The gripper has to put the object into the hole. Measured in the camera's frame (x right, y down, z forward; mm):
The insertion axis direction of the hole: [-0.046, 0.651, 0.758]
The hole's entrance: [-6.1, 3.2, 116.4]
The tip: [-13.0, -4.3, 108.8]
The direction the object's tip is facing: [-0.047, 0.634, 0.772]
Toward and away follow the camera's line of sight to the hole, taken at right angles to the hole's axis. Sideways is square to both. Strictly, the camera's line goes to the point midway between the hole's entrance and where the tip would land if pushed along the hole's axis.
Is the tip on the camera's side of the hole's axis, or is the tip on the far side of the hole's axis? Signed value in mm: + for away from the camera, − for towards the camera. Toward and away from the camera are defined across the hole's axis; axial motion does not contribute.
1

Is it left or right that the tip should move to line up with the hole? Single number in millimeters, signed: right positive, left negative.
7

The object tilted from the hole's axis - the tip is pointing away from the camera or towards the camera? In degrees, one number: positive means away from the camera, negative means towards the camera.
1
